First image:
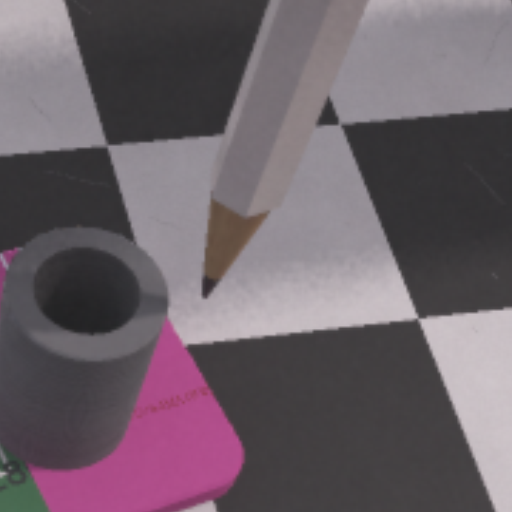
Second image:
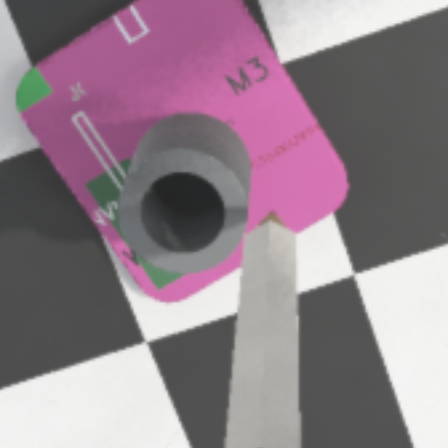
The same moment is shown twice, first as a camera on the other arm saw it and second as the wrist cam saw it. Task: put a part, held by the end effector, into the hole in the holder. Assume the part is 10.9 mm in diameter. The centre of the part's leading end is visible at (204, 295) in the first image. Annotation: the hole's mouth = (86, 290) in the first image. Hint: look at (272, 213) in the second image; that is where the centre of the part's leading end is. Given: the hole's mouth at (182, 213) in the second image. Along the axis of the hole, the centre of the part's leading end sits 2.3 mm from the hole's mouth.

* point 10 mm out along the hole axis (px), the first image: (97, 245)
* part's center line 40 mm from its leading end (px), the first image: (286, 83)
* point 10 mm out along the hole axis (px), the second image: (179, 228)
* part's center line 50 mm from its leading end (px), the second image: (269, 299)
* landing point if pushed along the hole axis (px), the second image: (272, 209)
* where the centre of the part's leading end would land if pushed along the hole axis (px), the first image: (200, 305)
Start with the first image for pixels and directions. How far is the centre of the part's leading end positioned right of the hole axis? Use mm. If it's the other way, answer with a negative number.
17
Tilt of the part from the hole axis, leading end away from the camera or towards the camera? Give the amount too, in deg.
0°
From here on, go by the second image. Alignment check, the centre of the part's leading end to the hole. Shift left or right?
left
